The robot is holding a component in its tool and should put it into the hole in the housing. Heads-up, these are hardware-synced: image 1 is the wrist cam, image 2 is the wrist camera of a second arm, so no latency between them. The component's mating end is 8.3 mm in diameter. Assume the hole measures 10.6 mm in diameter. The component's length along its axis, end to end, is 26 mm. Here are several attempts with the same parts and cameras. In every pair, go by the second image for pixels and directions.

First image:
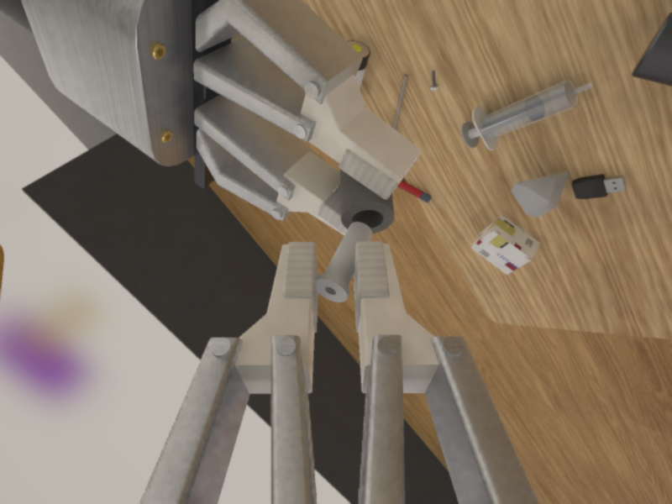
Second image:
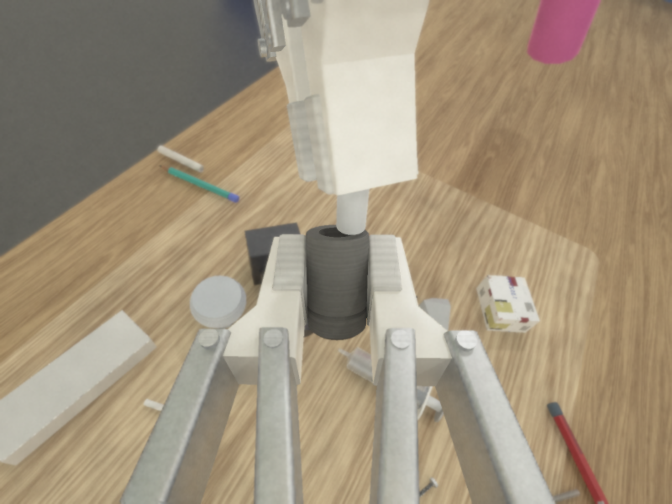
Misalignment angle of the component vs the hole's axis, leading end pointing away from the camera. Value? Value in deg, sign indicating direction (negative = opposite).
24.1
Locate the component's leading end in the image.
[350, 225]
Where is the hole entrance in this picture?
[337, 232]
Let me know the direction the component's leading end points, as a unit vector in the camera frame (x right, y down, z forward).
[-0.02, 0.74, 0.67]

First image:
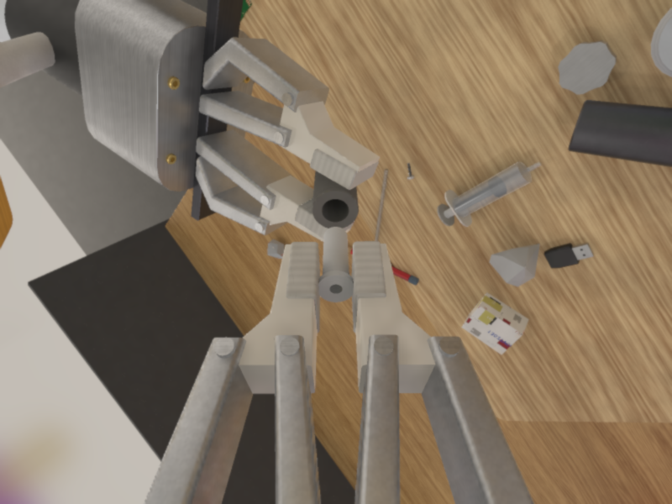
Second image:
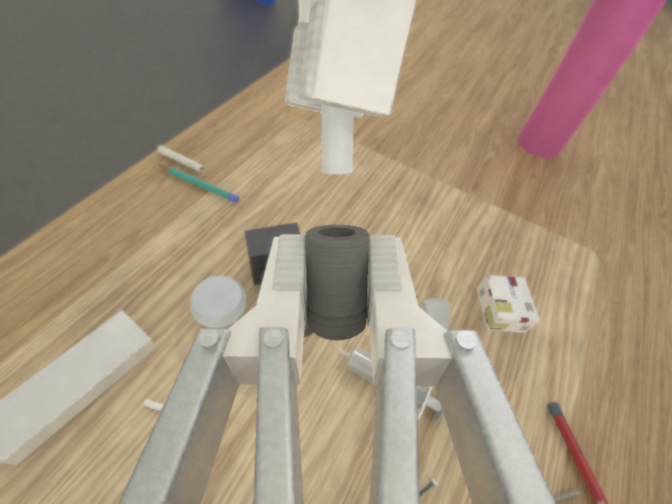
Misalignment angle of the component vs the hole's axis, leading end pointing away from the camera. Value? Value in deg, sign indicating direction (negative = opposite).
0.0
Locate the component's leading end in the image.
[337, 172]
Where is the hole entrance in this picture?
[337, 232]
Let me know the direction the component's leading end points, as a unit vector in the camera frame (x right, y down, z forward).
[0.00, 0.95, 0.31]

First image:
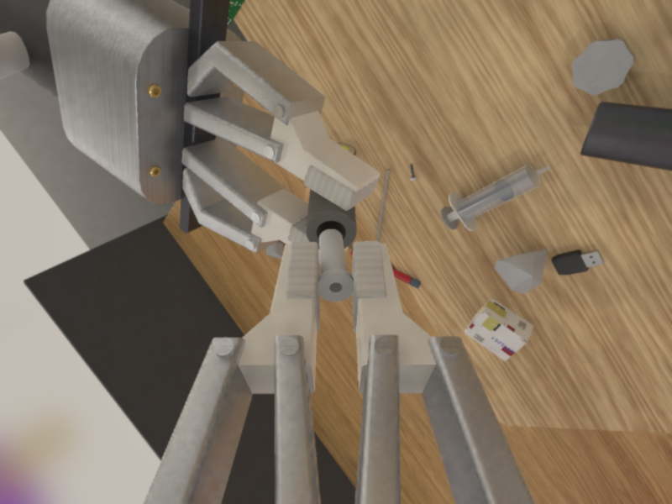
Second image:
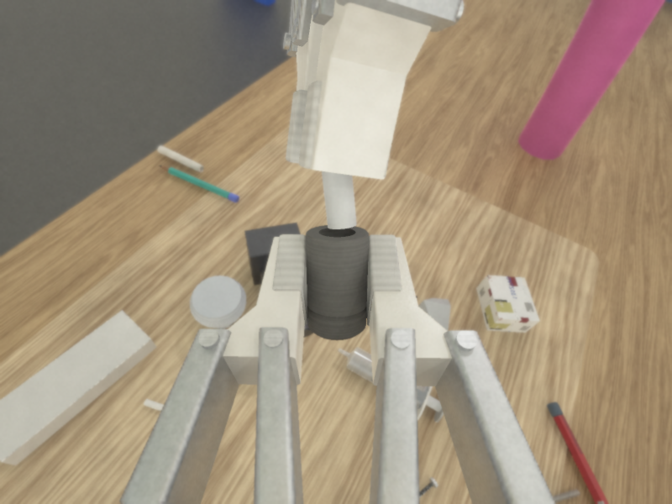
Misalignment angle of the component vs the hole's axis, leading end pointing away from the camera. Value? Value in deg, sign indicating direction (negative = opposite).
-2.2
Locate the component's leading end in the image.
[342, 225]
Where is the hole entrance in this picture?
[337, 232]
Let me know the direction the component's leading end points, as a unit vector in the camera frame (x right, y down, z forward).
[0.11, 0.96, 0.27]

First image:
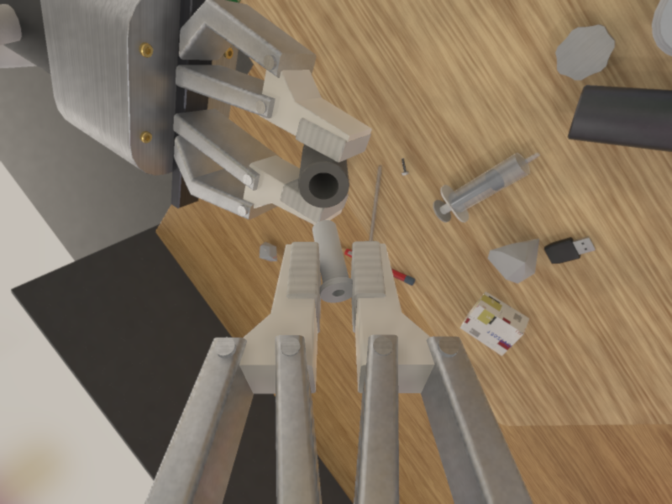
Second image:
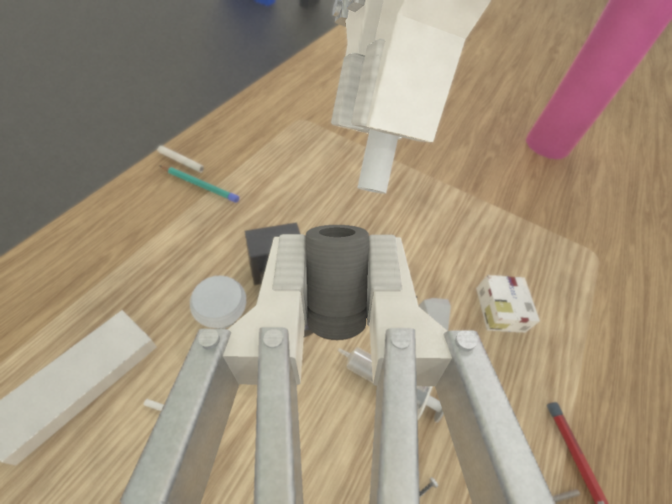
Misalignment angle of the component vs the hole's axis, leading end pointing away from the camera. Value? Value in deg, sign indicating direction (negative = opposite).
-14.2
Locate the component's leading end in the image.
[371, 190]
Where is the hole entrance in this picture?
[337, 232]
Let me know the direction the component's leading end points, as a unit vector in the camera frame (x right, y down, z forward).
[-0.20, 0.98, 0.08]
